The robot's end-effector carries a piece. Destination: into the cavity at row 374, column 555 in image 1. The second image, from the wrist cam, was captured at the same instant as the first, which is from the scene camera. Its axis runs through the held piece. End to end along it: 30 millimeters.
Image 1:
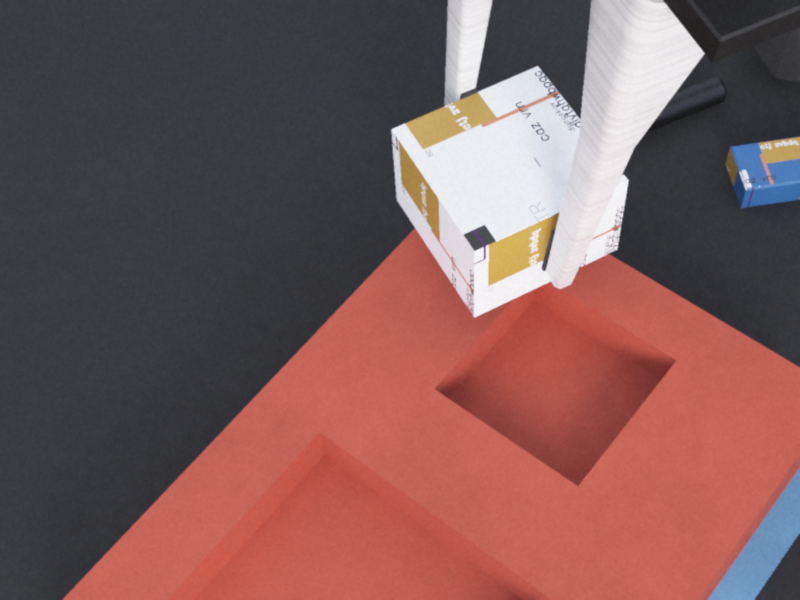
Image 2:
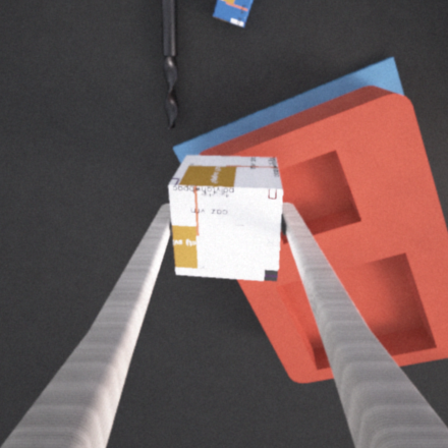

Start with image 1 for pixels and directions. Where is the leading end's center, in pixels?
(505, 224)
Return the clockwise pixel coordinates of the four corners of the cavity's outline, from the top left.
(535, 273), (676, 360), (578, 486), (434, 389)
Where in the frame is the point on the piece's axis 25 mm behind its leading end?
(507, 165)
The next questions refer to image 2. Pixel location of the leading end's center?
(231, 195)
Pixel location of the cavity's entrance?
(307, 200)
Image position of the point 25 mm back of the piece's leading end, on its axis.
(226, 227)
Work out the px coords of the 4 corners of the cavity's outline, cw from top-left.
(253, 179), (336, 149), (362, 221), (283, 244)
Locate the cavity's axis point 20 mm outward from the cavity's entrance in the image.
(316, 223)
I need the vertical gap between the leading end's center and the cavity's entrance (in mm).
11.6 mm
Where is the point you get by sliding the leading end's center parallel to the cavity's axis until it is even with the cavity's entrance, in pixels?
(232, 184)
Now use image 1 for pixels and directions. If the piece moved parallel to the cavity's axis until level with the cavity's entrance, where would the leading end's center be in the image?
(504, 249)
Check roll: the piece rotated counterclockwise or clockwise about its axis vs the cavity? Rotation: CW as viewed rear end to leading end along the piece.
Clockwise
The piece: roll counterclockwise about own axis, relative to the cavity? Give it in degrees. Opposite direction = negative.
-24
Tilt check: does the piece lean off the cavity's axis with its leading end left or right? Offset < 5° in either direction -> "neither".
neither
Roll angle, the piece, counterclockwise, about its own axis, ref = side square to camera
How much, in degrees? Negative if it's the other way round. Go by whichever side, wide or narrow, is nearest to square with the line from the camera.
32
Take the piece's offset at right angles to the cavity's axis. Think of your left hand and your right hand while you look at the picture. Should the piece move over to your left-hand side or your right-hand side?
It should move over to the right-hand side.
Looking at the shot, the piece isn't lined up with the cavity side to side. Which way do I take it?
Right
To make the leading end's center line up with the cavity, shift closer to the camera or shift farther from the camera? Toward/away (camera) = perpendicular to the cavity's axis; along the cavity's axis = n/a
Closer
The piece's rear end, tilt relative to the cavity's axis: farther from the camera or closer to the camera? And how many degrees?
0°
